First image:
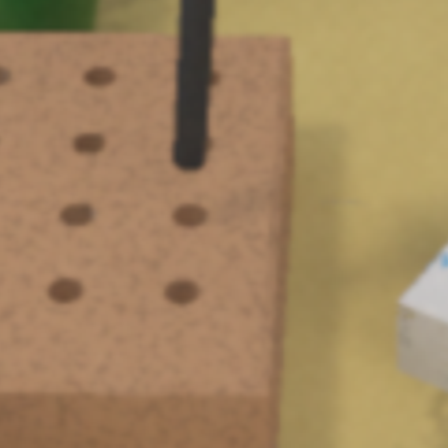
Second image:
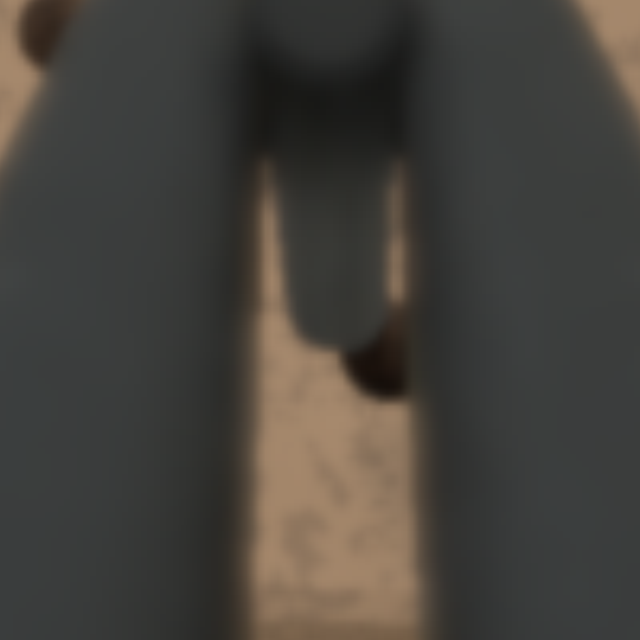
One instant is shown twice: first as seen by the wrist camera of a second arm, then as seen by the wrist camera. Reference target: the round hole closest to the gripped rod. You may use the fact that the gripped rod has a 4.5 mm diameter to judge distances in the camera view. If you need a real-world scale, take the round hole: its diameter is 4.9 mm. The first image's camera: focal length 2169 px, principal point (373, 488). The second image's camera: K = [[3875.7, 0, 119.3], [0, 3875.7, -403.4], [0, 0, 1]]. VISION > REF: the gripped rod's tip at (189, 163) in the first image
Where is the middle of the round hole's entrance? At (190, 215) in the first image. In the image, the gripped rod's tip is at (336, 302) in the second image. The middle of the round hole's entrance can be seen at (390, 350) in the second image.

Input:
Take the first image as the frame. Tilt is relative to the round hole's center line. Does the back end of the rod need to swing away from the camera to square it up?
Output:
Yes

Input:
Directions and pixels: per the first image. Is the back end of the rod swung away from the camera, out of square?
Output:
No

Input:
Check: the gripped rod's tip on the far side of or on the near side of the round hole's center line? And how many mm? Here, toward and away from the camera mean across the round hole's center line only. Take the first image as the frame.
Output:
Near side, 3.1 mm
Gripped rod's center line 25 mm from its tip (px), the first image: (197, 12)
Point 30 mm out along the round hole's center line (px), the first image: (175, 34)
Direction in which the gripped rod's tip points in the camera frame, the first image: [-0.11, 0.62, 0.77]
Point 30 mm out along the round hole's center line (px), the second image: (435, 164)
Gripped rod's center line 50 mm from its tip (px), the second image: (328, 59)
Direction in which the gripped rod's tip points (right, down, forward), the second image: [0.06, 0.32, 0.94]
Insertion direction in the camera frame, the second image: [0.01, 0.42, 0.91]
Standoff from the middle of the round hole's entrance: 11.7 mm
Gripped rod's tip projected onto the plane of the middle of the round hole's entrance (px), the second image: (324, 366)
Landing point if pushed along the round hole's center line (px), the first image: (194, 230)

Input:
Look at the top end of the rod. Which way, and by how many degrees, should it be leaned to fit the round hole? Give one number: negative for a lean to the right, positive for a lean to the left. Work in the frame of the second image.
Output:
-3.0°
